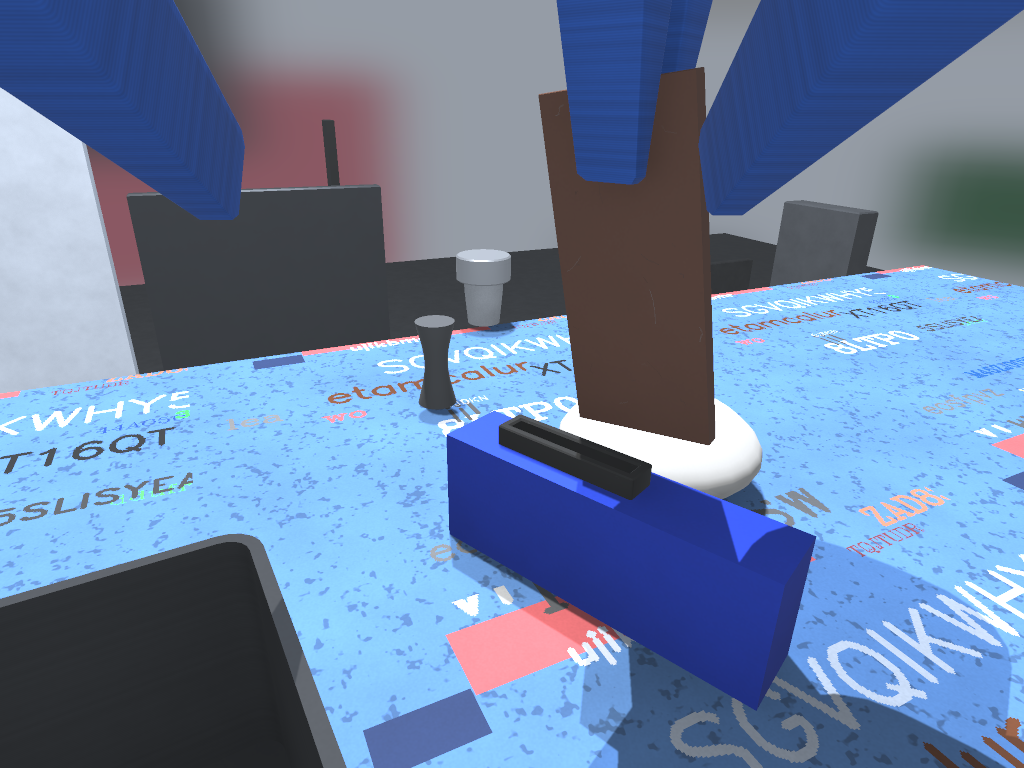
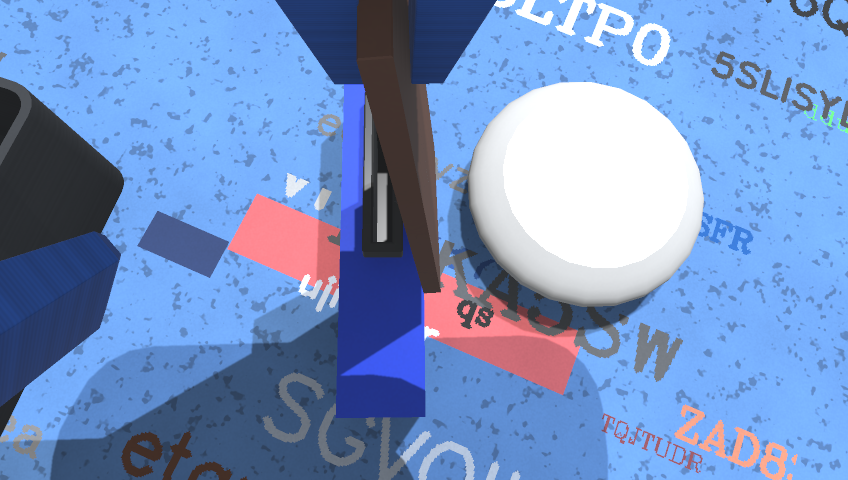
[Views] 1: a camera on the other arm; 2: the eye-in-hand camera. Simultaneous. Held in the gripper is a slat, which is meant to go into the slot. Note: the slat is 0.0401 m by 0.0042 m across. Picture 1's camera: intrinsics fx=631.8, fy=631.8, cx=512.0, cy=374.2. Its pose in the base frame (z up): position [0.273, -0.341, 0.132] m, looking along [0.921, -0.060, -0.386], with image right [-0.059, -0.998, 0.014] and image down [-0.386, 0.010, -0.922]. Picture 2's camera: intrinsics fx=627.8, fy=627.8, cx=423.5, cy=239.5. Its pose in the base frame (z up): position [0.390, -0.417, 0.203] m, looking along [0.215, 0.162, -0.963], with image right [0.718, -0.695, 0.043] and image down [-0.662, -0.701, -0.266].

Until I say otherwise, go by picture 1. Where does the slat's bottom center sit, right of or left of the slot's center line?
Right
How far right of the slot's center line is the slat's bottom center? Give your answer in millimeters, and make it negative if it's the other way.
19.9
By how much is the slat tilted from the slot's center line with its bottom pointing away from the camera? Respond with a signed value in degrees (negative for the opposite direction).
3
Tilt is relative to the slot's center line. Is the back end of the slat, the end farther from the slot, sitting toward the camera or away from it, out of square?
Toward the camera
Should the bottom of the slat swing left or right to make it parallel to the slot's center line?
Left
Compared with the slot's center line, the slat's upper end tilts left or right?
Left
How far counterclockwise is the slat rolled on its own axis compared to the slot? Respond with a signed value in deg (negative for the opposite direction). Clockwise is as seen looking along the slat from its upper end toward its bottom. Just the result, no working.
1
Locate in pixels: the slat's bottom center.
x=643, y=427
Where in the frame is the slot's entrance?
x=571, y=443
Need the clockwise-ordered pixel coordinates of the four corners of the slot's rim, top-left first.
x=510, y=424, x=521, y=419, x=638, y=464, x=629, y=472
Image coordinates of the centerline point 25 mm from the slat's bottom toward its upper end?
x=636, y=345
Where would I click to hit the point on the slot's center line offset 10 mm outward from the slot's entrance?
x=572, y=412
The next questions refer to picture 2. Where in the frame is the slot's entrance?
x=383, y=168
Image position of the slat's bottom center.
x=429, y=218
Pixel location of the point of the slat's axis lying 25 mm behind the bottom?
x=420, y=171
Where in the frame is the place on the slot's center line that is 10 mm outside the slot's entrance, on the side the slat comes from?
x=382, y=153
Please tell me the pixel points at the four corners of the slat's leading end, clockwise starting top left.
x=419, y=150, x=434, y=149, x=440, y=292, x=423, y=293
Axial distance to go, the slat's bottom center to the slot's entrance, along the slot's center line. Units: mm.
6.0 mm
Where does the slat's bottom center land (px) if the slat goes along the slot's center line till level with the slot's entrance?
x=428, y=224
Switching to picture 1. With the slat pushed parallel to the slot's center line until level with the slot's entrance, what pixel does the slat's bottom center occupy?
x=641, y=446
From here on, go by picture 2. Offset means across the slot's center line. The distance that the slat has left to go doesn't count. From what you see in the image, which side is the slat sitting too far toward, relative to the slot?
The right
